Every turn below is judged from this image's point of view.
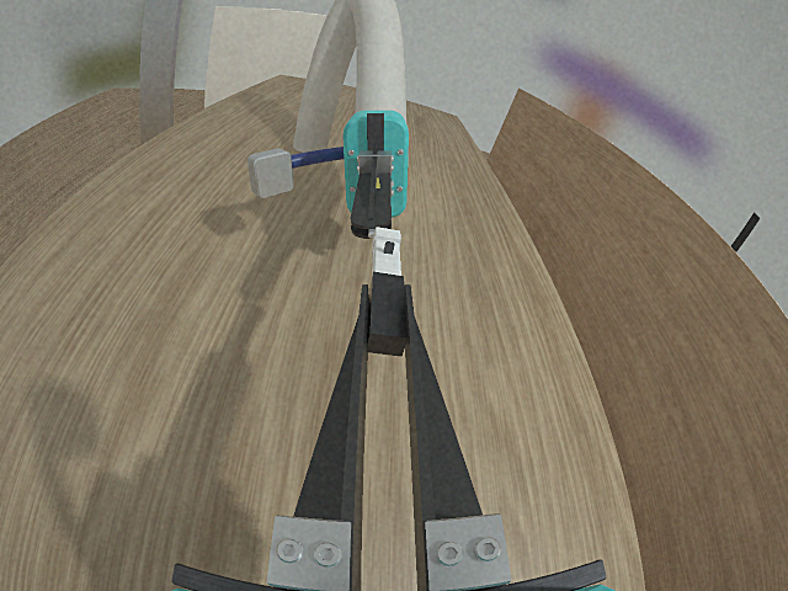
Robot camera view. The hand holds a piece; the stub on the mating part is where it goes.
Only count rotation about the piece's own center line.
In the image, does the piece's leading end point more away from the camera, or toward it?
Away
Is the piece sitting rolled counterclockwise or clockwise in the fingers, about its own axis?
Clockwise
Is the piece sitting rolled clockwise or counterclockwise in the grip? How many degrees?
11 degrees clockwise
